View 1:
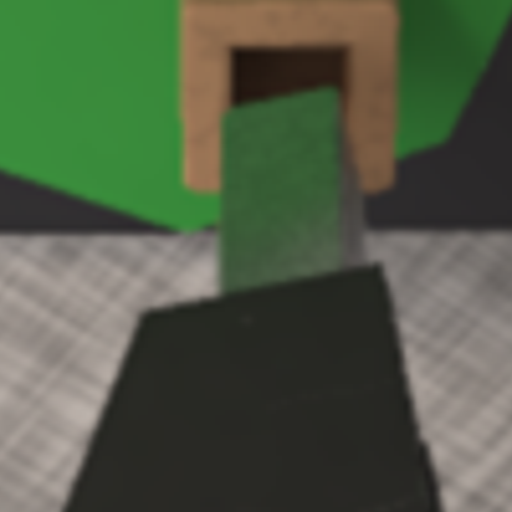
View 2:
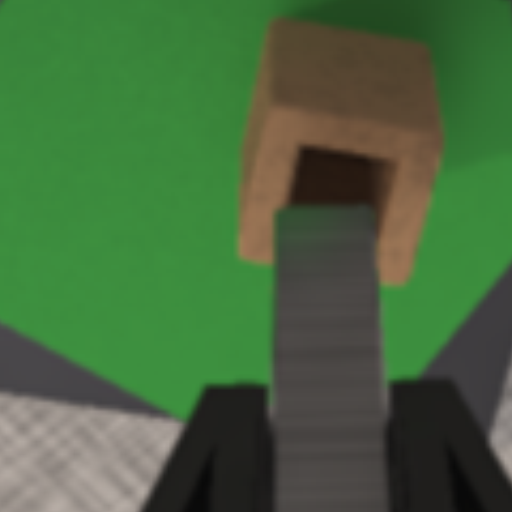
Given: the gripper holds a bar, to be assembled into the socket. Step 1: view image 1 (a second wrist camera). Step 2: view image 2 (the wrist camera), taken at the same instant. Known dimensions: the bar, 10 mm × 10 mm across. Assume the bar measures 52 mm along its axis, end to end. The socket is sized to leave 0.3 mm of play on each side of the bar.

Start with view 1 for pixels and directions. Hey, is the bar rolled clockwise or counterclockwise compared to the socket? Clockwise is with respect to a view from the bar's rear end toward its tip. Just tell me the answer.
counterclockwise
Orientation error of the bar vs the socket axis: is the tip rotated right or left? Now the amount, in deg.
0 degrees
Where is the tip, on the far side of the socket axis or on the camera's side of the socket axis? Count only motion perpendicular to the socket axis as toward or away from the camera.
camera's side
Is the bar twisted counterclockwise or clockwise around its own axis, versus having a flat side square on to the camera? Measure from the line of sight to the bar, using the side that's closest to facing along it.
counterclockwise
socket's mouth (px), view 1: [289, 101]
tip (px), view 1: [291, 150]
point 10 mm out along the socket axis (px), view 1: [291, 158]
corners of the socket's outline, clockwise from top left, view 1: [229, 48], [350, 48], [348, 153], [230, 154]
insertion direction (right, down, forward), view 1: [-0.03, -0.46, 0.89]
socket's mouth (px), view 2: [340, 198]
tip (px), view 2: [324, 251]
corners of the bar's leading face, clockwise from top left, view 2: [273, 208], [374, 205], [375, 293], [276, 295]
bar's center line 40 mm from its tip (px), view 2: [331, 487]
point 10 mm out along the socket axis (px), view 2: [342, 244]
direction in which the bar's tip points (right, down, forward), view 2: [-0.03, -0.46, 0.89]
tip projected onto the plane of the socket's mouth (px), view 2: [322, 195]
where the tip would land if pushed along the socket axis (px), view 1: [289, 82]
